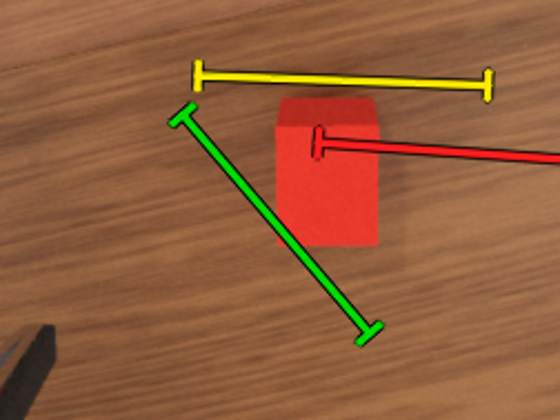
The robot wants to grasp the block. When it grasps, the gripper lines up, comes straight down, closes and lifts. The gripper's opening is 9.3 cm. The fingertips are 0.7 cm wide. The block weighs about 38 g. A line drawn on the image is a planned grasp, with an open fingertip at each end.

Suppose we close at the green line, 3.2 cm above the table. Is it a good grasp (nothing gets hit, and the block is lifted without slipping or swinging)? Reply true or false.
false
